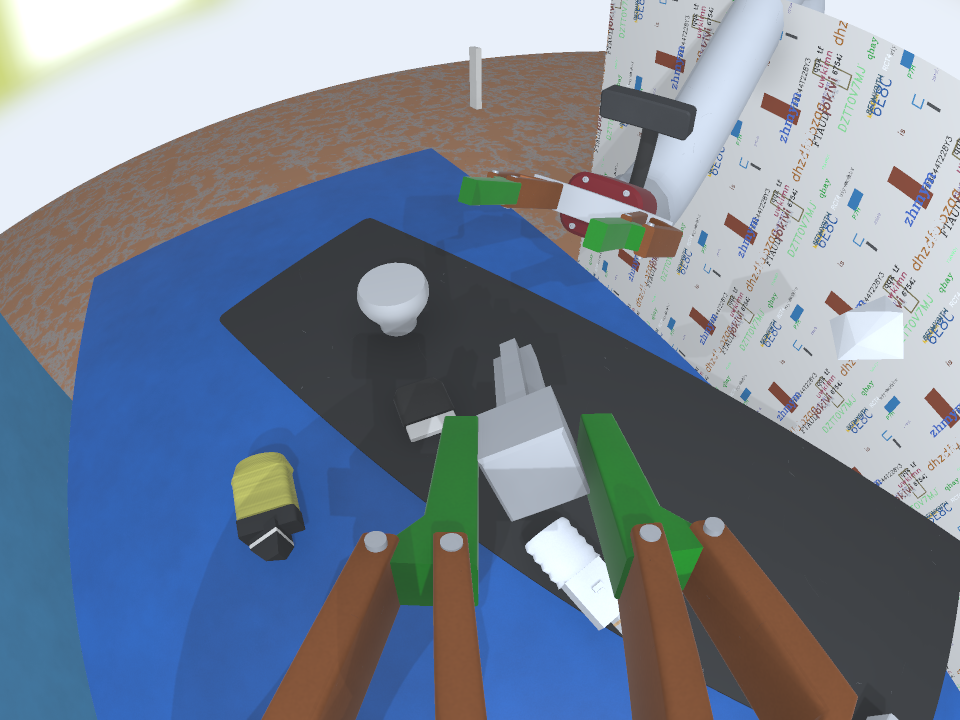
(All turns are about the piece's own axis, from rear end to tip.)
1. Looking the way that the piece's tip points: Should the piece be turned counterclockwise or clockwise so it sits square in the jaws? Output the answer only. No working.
clockwise
